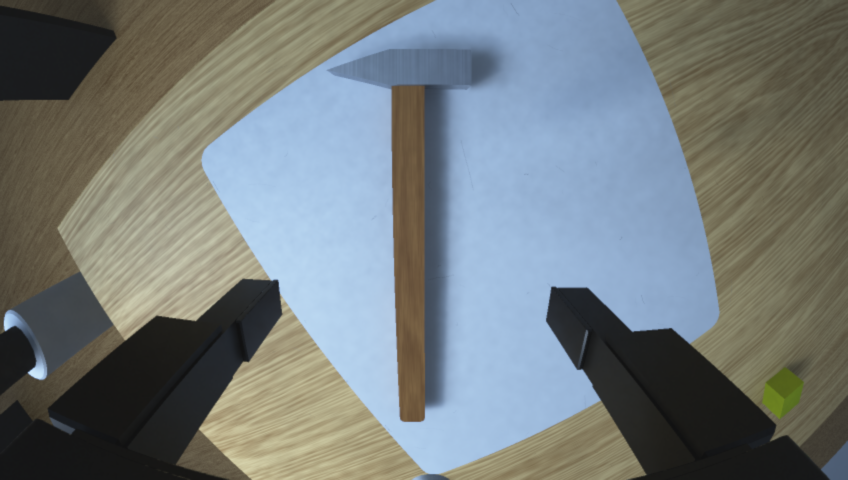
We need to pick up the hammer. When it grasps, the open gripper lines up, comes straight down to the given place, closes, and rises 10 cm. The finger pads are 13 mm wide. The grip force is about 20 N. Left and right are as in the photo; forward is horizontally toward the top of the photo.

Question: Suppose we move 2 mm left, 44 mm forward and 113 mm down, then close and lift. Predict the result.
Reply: It's held firmly, and lifts cleanly.

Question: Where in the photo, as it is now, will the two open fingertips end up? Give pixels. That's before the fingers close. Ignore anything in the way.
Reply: (338, 149) and (488, 152)
